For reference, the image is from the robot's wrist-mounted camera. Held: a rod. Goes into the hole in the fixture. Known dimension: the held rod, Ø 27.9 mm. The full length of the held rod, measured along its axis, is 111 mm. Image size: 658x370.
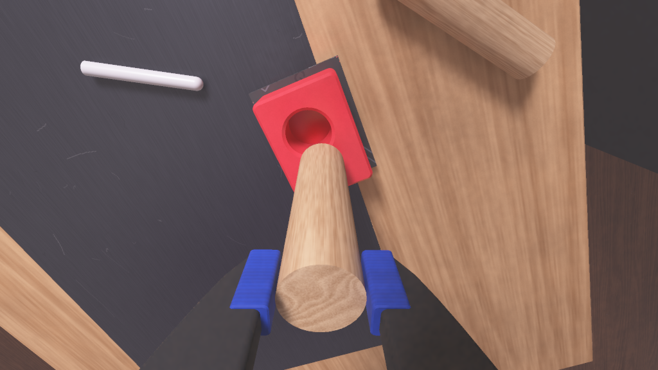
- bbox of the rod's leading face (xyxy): [299, 143, 344, 184]
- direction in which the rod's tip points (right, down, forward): [-0.02, -0.43, 0.90]
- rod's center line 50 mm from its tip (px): (321, 203)
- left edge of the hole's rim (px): (284, 133)
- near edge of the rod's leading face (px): (323, 143)
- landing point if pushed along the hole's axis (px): (322, 159)
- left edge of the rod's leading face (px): (299, 163)
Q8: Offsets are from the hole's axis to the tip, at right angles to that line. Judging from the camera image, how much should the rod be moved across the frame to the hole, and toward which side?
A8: 9.4 mm toward the left
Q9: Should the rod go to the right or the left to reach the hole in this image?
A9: The left
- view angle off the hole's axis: 17 deg
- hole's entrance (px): (308, 134)
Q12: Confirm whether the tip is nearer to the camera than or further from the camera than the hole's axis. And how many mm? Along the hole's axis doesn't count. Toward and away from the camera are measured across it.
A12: further, 16.6 mm
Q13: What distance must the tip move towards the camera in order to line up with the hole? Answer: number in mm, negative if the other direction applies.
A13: 16.6
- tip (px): (322, 164)
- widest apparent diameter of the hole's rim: 47 px
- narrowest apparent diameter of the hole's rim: 45 px
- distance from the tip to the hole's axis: 19.1 mm
